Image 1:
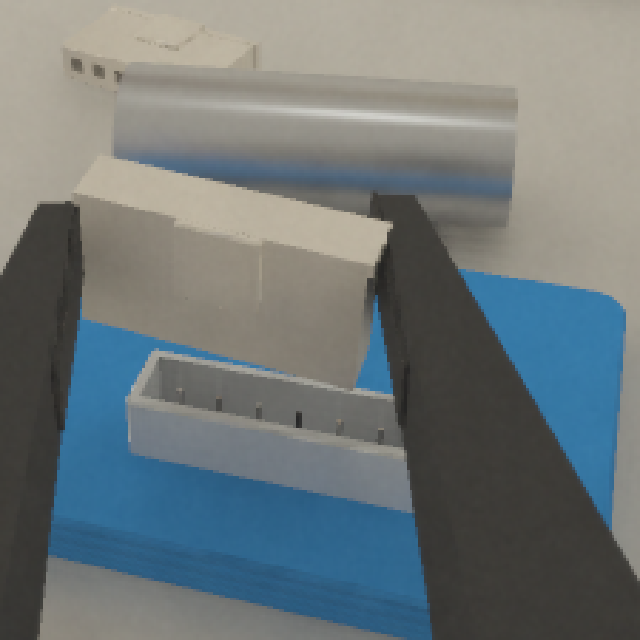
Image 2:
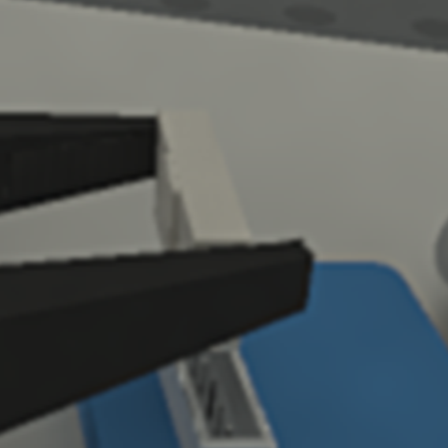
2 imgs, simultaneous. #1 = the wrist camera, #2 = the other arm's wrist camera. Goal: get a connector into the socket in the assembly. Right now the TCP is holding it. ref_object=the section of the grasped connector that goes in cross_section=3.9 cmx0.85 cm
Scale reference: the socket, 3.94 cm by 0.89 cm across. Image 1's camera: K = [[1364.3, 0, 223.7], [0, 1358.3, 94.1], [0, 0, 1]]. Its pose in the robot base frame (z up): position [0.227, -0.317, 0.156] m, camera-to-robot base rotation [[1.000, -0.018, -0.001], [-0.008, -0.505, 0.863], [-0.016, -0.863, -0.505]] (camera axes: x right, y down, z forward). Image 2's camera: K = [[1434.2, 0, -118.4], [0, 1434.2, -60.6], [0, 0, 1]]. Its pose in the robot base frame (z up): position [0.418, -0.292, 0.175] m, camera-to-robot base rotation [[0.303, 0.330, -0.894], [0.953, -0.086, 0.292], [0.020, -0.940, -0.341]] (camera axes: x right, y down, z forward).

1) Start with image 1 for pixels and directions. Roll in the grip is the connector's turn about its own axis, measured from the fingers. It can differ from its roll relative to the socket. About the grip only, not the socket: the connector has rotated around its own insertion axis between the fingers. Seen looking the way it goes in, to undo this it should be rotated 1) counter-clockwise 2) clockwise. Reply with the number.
1
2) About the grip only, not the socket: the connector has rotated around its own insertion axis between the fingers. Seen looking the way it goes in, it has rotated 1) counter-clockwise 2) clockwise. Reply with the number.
2
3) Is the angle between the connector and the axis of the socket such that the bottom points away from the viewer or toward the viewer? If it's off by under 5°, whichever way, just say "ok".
ok
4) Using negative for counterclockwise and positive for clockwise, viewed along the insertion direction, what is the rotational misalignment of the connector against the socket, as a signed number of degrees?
+2°
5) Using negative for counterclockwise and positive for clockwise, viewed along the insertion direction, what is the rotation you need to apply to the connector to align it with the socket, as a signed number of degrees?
-2°
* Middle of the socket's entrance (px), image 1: (278, 401)
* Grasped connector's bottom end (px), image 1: (224, 334)
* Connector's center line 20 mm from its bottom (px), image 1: (229, 223)
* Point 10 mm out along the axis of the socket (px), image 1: (278, 348)
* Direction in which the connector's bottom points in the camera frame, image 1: [-0.03, 0.83, 0.56]
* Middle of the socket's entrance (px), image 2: (210, 364)
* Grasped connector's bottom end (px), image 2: (193, 278)
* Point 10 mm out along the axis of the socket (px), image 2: (215, 316)
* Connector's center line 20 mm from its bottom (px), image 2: (200, 183)
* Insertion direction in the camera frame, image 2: [-0.02, 0.94, 0.34]
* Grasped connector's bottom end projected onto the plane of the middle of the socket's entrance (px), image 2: (186, 340)
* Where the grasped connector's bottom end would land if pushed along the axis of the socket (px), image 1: (225, 404)
